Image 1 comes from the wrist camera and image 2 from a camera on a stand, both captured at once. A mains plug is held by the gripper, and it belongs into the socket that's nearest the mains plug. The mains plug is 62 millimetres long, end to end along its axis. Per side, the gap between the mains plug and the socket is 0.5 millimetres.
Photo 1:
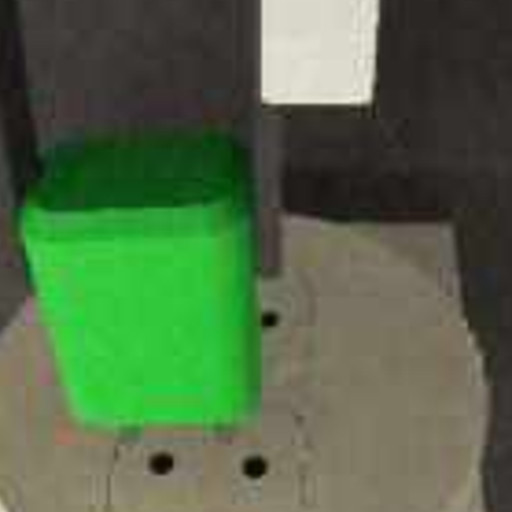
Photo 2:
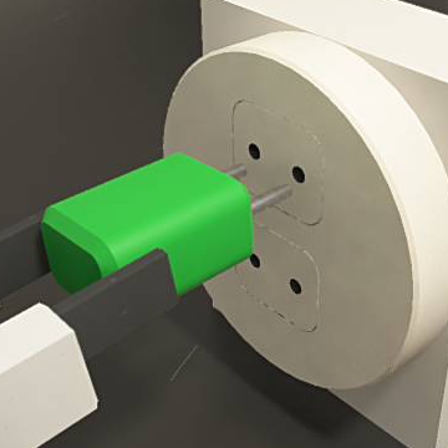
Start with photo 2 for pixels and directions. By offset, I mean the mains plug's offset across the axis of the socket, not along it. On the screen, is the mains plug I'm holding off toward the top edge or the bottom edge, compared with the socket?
bottom

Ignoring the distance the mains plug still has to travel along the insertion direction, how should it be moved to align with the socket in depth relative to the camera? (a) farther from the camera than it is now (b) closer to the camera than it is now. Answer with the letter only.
a

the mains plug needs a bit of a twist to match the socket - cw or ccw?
cw
